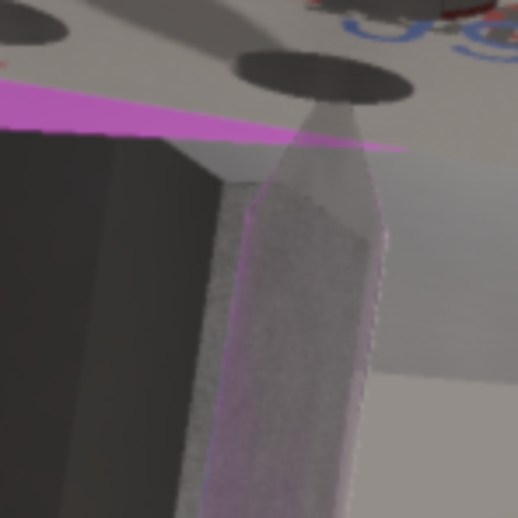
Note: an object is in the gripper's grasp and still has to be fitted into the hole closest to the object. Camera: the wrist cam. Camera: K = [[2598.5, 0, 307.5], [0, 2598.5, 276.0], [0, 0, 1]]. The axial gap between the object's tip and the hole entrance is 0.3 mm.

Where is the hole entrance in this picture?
(320, 78)
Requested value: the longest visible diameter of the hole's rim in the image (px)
190 px
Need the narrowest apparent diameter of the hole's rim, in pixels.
47 px
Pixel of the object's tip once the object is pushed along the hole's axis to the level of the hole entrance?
(335, 100)
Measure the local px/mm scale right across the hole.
14.9
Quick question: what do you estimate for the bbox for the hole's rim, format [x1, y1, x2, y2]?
[226, 50, 414, 104]
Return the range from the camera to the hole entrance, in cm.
17.4 cm
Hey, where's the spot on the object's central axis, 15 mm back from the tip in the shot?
(303, 312)
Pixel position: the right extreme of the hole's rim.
(414, 91)
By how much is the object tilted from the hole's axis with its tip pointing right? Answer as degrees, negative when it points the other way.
1
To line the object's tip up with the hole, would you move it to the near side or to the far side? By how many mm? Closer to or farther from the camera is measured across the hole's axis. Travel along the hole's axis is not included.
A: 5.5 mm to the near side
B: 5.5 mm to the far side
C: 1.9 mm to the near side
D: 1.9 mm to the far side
A
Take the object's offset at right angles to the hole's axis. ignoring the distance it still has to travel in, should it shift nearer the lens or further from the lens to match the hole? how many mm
nearer the lens, 5.5 mm
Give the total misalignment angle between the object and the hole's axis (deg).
6°
